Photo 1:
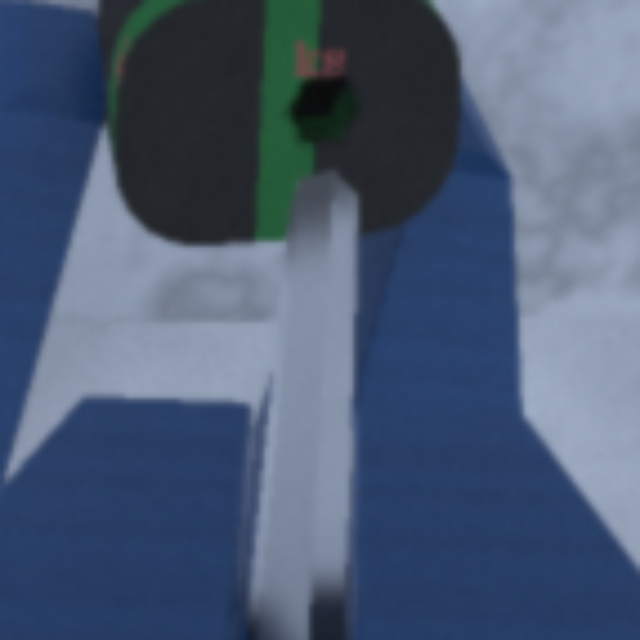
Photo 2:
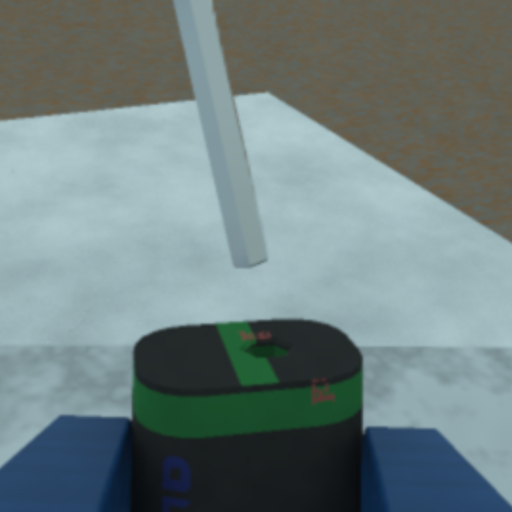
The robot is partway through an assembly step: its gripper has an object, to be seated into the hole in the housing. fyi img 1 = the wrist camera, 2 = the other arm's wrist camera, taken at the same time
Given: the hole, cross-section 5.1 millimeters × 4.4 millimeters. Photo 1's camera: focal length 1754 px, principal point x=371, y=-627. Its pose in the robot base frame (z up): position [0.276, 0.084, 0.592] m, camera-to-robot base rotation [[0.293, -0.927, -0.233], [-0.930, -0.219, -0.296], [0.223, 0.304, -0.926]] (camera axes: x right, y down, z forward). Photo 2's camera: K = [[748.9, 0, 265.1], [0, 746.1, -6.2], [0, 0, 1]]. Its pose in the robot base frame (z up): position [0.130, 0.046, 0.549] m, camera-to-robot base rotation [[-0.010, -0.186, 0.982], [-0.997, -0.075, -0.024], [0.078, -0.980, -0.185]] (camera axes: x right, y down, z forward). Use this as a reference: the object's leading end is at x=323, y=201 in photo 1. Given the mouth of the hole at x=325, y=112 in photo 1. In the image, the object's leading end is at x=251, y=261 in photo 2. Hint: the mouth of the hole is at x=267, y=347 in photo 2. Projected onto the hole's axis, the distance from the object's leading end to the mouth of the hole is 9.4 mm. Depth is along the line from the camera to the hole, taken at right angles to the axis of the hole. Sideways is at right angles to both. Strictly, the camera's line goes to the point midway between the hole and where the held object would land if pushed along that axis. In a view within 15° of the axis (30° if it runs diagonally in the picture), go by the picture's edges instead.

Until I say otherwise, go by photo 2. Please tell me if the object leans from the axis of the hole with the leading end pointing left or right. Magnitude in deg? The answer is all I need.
Right, 13°
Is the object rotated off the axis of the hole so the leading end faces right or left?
Right
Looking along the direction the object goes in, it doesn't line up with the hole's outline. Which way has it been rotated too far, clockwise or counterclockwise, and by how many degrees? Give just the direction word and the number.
counterclockwise 16
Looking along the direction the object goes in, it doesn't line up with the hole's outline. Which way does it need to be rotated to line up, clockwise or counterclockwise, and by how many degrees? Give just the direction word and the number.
clockwise 16
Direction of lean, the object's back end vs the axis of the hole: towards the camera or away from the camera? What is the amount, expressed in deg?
Towards, 4°
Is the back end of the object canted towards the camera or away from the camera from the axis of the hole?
Towards
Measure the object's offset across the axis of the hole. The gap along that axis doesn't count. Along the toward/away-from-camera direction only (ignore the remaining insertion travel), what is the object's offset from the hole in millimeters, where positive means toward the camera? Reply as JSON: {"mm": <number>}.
{"mm": 1.6}
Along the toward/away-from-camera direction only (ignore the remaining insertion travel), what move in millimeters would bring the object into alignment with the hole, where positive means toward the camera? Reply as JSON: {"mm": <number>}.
{"mm": -1.6}
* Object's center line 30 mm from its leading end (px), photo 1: x=301, y=540
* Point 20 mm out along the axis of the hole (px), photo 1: x=398, y=270
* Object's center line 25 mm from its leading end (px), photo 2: x=199, y=31
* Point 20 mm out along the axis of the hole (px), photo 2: x=268, y=158
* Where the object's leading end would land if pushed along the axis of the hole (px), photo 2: x=250, y=352
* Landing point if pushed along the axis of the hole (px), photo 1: x=294, y=131
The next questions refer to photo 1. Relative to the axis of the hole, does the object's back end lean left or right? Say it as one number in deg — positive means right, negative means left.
-13
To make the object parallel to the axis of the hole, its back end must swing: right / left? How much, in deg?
Right, 13°
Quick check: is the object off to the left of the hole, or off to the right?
It's off to the left.
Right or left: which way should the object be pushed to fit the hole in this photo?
It should be pushed to the right.
